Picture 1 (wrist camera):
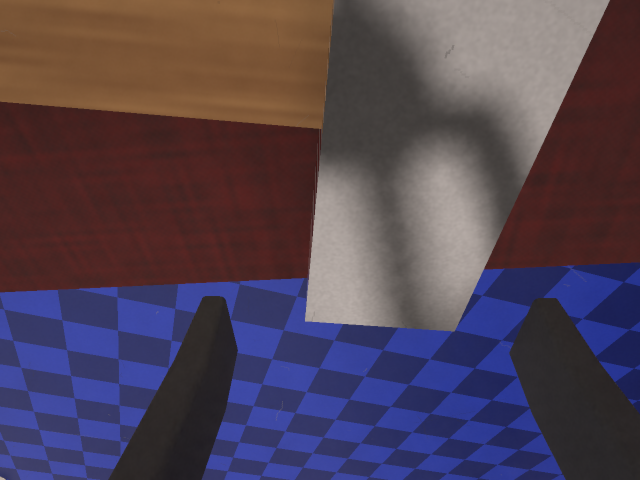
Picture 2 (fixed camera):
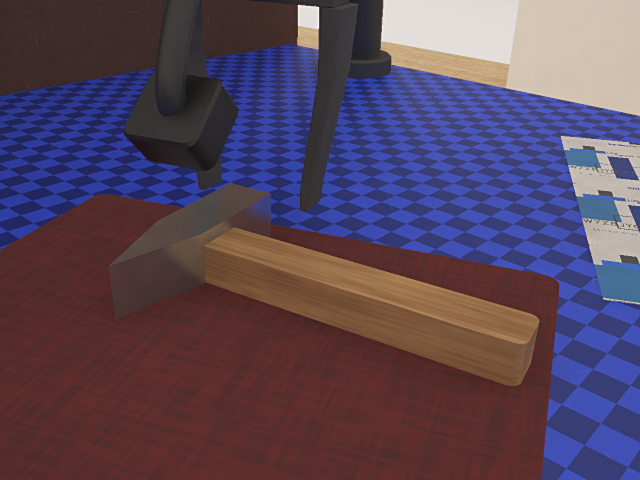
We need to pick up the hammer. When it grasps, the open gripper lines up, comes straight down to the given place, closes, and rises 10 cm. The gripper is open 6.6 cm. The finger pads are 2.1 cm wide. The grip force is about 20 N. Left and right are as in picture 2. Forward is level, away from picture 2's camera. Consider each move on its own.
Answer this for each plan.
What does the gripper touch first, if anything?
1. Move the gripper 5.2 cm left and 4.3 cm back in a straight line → The hammer
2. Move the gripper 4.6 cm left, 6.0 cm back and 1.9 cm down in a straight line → The hammer
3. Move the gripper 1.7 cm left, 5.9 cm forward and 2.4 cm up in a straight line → Nothing
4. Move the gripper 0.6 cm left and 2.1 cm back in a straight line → Nothing
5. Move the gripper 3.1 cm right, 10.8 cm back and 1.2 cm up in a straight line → The hammer
